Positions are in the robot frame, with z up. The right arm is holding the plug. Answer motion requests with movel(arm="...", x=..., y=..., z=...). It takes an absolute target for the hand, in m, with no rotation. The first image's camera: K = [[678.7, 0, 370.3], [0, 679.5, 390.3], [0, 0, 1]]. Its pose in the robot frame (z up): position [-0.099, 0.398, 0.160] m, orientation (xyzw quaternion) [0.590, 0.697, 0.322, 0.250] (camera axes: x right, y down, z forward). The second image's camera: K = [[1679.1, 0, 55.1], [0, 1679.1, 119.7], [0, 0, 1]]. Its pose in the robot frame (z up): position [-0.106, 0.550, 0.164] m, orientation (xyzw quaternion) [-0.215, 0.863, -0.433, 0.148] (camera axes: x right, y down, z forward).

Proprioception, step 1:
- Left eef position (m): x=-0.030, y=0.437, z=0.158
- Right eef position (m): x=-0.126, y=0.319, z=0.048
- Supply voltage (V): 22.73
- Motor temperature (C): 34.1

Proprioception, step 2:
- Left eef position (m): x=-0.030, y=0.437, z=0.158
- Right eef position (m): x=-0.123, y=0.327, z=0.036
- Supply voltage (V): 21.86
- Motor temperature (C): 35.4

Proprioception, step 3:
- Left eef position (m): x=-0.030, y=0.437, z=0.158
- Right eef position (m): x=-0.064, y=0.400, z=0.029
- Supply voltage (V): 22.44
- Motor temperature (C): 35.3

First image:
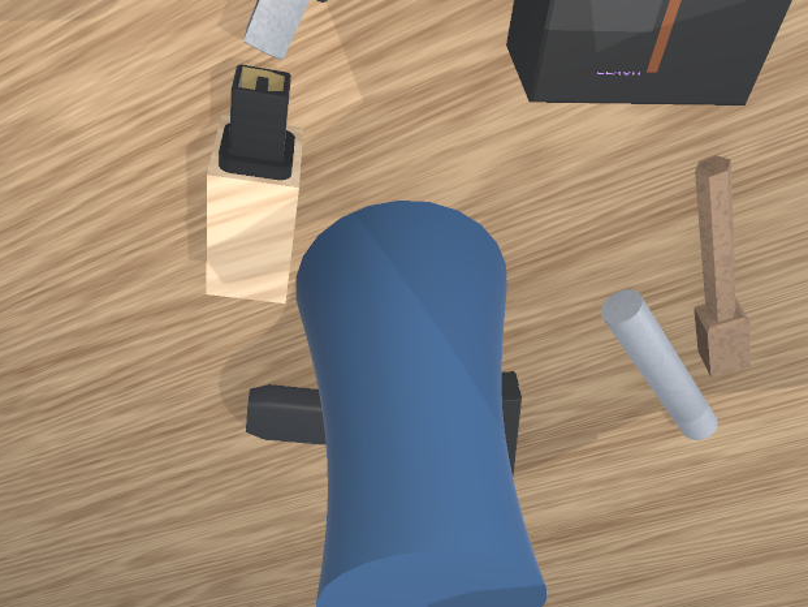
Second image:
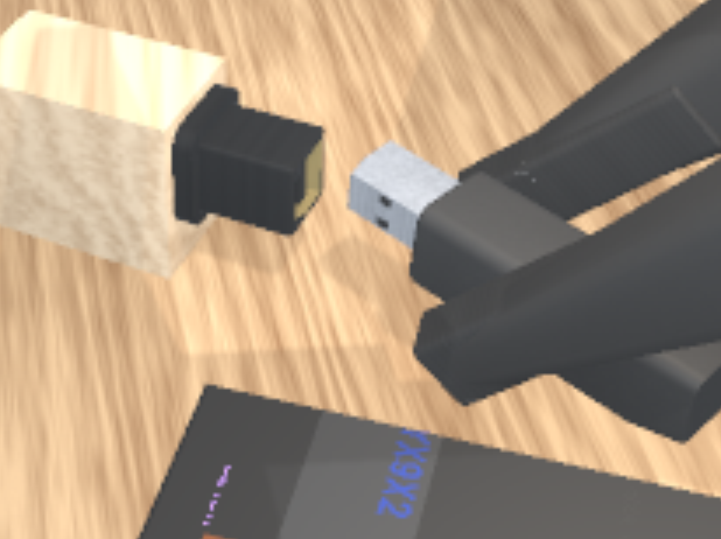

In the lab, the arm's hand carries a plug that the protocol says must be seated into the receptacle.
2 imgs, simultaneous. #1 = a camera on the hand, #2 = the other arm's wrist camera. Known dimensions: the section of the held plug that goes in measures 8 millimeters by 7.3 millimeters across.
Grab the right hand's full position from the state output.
x=-0.064, y=0.400, z=0.029

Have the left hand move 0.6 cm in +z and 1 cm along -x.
movel(arm="left", x=-0.040, y=0.437, z=0.164)

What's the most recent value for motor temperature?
35.3 C
